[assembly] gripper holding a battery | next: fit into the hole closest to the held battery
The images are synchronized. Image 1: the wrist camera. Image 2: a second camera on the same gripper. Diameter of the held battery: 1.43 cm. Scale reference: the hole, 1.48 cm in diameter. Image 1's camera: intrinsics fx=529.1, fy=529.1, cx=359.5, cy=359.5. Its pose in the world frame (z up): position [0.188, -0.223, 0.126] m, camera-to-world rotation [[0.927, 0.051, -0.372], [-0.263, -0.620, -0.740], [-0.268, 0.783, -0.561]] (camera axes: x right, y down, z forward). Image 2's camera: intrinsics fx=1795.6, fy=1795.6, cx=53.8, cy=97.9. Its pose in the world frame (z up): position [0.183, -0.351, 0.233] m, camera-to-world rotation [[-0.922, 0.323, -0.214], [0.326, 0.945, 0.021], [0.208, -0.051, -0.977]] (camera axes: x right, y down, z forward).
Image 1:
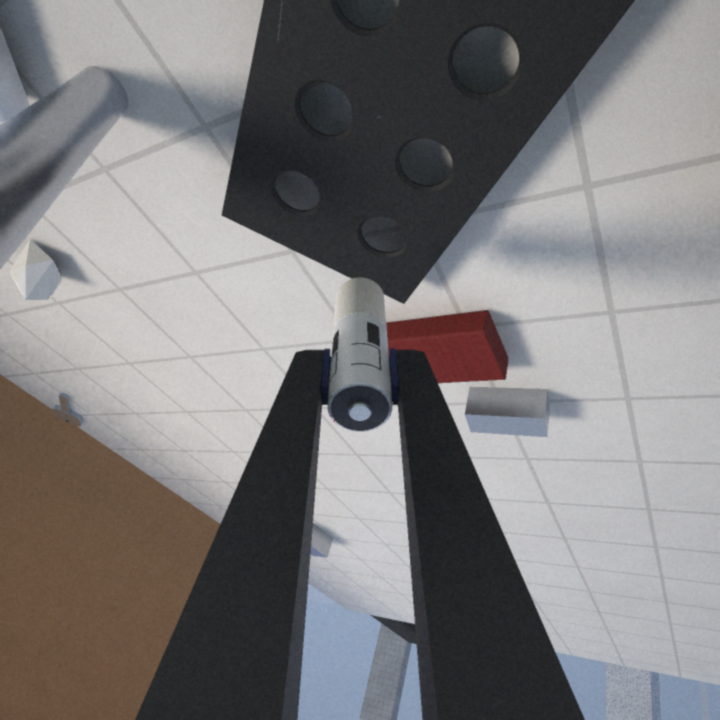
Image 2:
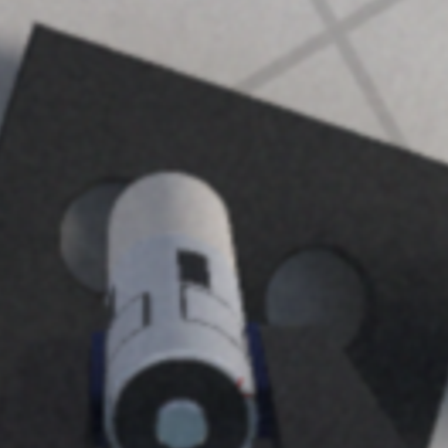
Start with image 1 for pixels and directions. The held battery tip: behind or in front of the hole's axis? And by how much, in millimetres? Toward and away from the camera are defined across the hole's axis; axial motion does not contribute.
2 mm behind

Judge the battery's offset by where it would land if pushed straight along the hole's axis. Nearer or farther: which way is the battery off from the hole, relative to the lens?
Farther

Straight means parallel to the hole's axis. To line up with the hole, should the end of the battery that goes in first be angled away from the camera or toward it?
toward

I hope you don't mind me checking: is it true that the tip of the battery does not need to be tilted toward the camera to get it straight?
No

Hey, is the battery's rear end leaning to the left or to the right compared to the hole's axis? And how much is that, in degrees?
9.7° right

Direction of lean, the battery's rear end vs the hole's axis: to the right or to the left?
Right
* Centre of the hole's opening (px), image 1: (382, 237)
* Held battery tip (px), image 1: (360, 298)
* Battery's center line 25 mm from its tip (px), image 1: (360, 345)
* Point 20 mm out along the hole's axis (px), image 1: (366, 281)
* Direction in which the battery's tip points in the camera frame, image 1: [0.00, -0.58, 0.82]
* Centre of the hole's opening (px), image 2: (115, 238)
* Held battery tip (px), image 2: (168, 227)
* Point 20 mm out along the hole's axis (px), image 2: (154, 242)
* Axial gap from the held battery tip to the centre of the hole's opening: 26 mm
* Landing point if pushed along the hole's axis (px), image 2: (117, 224)
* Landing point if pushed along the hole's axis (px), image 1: (381, 241)

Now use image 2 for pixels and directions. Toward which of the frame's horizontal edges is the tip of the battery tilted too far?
Toward the top edge

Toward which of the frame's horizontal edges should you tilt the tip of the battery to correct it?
Toward the bottom edge

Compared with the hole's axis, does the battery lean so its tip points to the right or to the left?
Right

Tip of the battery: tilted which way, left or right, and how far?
13.4° to the right
